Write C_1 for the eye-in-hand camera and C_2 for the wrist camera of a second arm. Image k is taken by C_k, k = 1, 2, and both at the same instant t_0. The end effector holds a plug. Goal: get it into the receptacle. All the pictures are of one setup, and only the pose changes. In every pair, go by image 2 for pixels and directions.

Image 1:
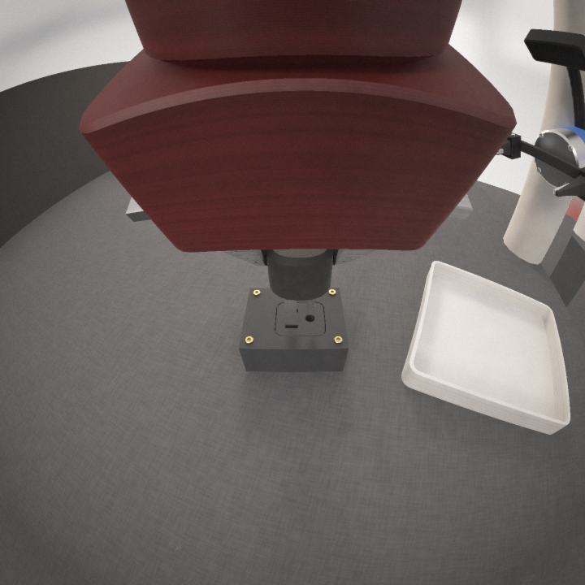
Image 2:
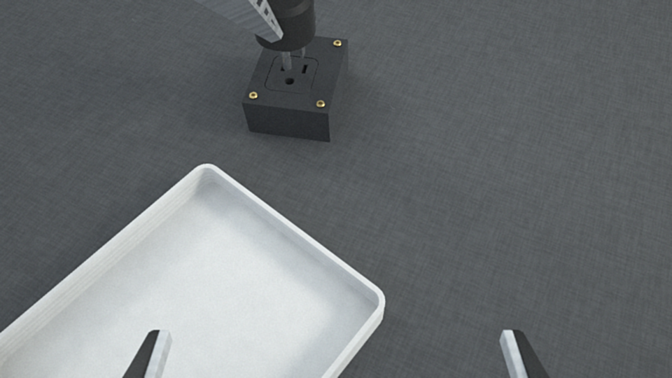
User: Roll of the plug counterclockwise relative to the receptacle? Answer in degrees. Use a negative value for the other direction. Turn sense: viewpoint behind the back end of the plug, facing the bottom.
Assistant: 0
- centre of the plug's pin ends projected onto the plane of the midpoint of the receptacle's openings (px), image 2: (291, 73)
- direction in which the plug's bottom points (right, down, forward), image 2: [0.03, 0.54, 0.84]

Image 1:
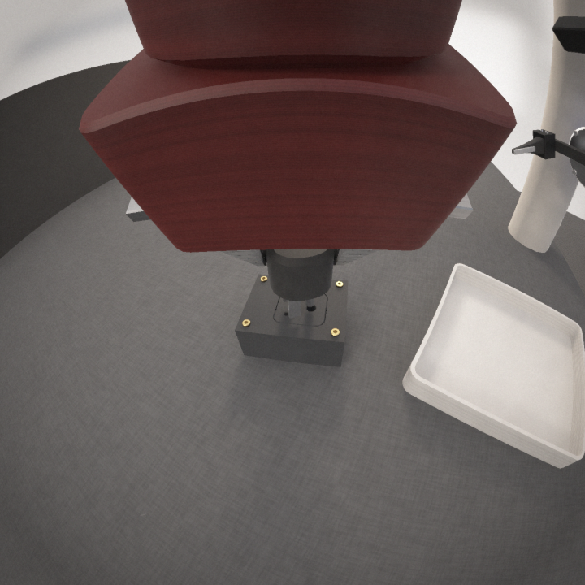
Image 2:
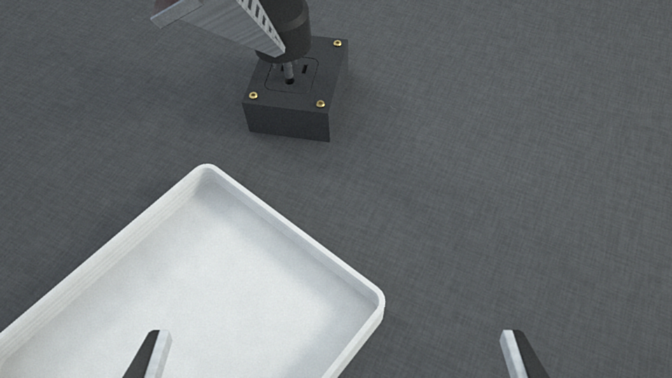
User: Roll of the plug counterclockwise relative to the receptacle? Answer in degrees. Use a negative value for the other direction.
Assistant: 27
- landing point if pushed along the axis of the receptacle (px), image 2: (287, 73)
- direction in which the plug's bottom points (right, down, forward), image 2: [0.04, 0.51, 0.86]
